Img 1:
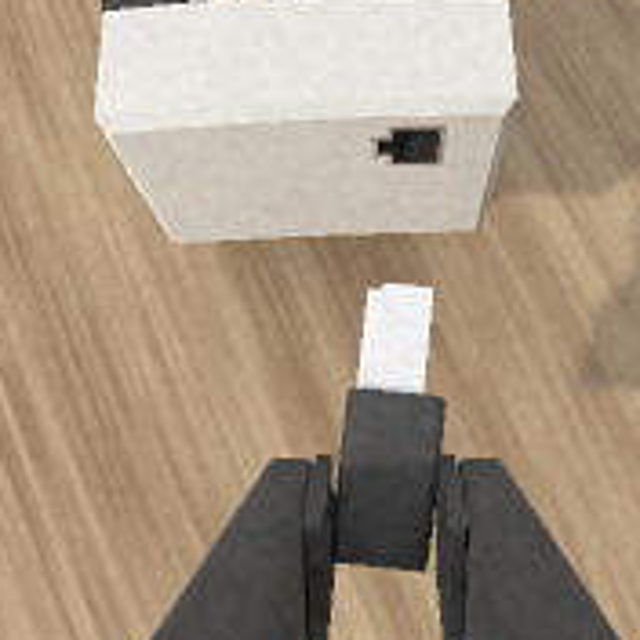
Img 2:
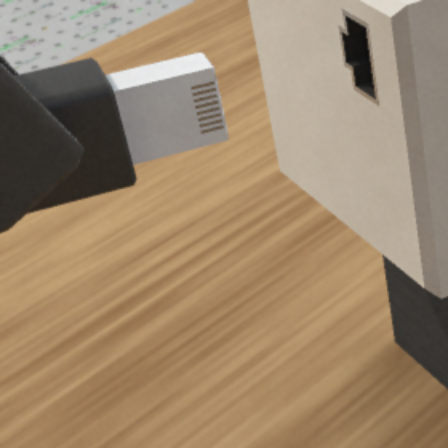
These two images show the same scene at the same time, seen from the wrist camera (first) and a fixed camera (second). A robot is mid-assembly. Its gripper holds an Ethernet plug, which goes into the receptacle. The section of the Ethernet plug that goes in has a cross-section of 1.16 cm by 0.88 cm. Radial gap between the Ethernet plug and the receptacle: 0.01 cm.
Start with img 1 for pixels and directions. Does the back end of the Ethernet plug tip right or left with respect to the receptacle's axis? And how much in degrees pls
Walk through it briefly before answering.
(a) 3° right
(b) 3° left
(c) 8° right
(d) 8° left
Tip at (408, 297)
30 mm back along its center line: (384, 510)
If it were straight, that would be at (416, 511)
The difference has a component of 31.0 px left
At about 7.41 px/mm, that's 31.0 / 7.41 = 4.2 mm
Its back end leans asin(4.2 / 30) = 8° that way, so its tip points right
Answer: d
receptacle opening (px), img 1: (415, 146)
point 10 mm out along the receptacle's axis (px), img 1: (418, 208)
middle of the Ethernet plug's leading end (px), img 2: (216, 96)
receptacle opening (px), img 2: (360, 57)
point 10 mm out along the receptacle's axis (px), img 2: (303, 75)
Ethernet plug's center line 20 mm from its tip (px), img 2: (82, 129)
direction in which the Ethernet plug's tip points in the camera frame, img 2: [0.90, -0.31, 0.31]
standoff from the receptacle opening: 23.5 mm
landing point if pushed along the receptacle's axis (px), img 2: (354, 53)
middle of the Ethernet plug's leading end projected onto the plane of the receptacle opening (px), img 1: (402, 146)

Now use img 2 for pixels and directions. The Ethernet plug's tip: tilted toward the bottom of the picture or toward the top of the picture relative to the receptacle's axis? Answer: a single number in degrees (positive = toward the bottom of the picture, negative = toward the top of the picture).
3
